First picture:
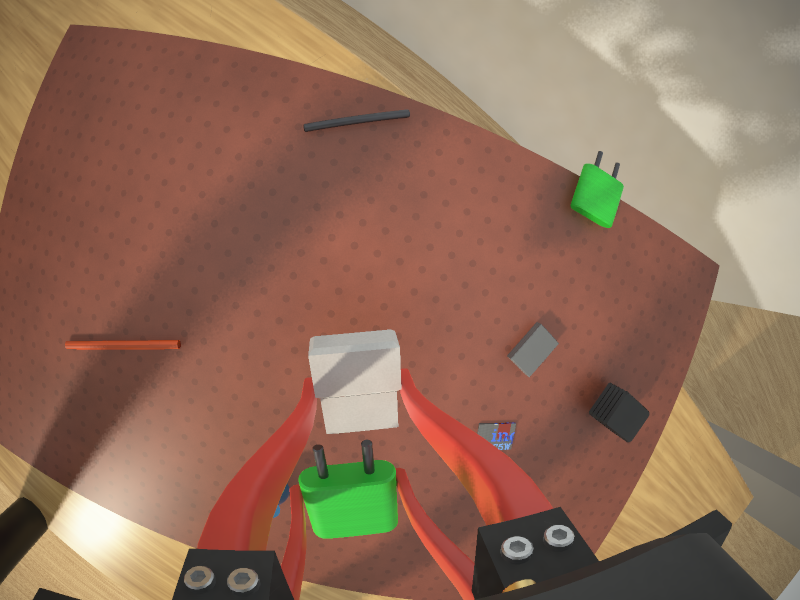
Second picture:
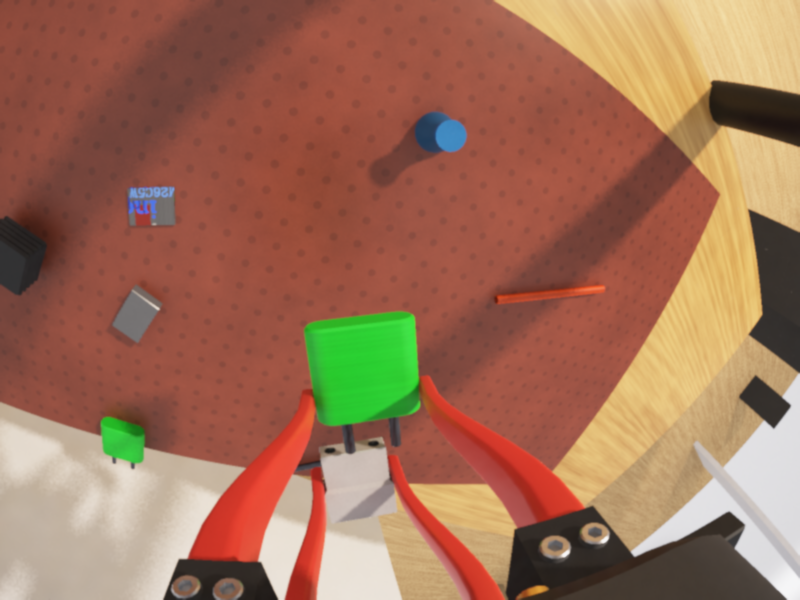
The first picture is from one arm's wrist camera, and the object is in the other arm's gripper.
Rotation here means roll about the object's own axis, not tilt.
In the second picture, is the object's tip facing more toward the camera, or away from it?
Away
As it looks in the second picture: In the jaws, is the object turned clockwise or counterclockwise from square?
Counterclockwise
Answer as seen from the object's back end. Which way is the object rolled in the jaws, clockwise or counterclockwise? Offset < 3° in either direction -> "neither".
Counterclockwise
